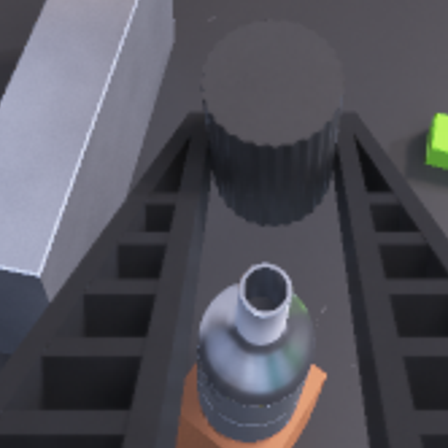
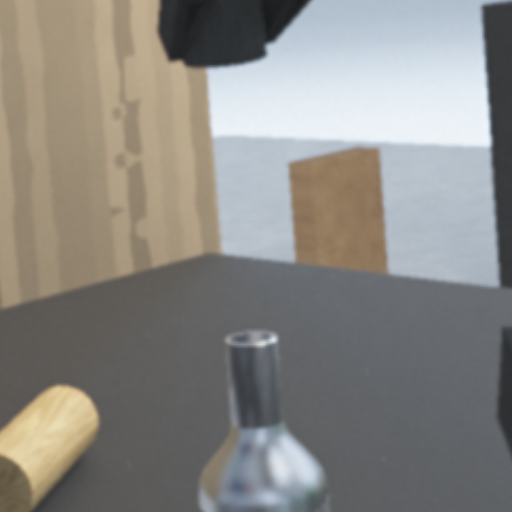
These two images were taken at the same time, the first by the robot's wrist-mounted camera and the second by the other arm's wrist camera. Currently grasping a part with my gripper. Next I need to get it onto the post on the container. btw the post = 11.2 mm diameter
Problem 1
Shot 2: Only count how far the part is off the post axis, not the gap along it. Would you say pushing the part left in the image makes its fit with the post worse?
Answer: Yes
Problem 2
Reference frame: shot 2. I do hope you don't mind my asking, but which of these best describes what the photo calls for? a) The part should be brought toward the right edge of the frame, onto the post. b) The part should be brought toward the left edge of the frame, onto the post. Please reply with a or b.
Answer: a
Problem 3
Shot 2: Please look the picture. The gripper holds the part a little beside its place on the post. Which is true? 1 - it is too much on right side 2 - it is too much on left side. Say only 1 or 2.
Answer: 2
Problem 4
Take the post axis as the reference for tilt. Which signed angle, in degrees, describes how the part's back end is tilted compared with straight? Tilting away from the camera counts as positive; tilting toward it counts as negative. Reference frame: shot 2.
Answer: -6°
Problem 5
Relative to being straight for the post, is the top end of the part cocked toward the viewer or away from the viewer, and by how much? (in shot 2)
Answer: Toward the viewer, 6°
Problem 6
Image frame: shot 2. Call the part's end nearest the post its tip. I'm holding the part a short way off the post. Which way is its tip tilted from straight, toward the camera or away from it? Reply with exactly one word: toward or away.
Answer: away
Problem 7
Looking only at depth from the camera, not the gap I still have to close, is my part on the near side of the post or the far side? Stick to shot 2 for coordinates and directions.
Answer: It's on the near side.
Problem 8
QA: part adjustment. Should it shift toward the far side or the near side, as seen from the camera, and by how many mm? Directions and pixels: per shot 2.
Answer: Far side, 4.9 mm
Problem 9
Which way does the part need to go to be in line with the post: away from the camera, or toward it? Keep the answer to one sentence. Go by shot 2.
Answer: It needs to go away from the camera.
